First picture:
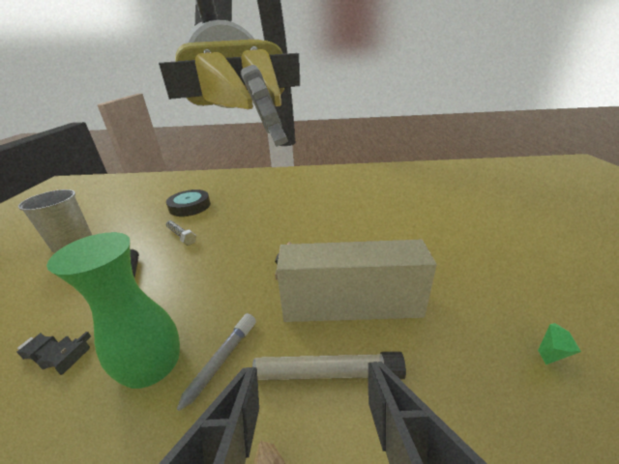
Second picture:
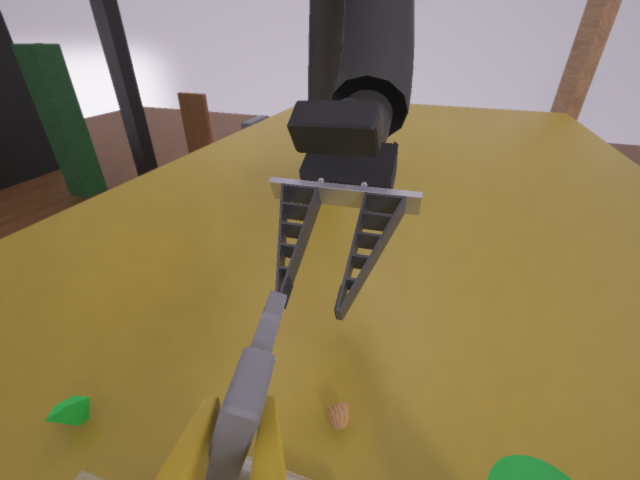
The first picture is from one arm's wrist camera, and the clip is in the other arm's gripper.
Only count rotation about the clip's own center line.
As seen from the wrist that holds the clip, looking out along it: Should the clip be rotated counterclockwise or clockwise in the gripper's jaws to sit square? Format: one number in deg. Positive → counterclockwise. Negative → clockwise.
17.5
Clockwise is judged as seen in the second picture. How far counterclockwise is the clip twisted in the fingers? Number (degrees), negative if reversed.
-17.5
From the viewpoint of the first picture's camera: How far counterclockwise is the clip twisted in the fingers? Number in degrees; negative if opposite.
17.5
